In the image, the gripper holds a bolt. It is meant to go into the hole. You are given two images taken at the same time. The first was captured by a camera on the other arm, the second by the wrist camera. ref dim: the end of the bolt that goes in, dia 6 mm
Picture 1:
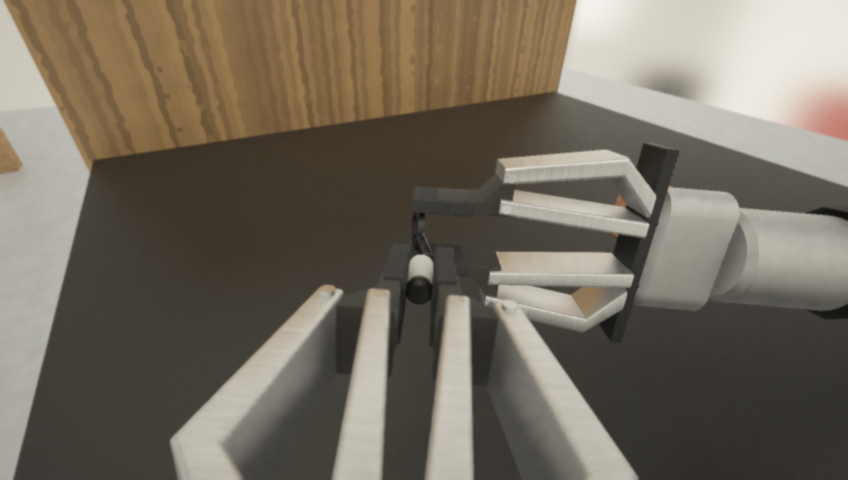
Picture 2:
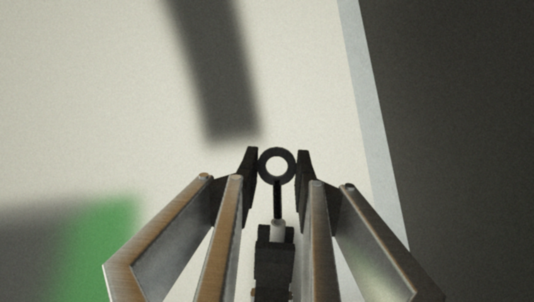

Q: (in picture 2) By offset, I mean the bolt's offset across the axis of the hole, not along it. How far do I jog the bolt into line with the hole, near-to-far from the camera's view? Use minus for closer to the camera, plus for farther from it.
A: +2.5 mm
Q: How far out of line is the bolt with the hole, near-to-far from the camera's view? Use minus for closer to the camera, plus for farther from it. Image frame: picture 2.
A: -2.5 mm
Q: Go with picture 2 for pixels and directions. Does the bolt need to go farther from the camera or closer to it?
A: Farther from the camera, by 2.5 mm.
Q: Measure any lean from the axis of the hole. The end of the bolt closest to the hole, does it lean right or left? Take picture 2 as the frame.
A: It leans right.
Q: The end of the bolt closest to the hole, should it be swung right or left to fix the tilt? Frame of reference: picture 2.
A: It should be swung left.
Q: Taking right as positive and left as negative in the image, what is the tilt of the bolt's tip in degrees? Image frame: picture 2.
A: 5°
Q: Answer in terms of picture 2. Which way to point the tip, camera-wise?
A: Away from the camera.
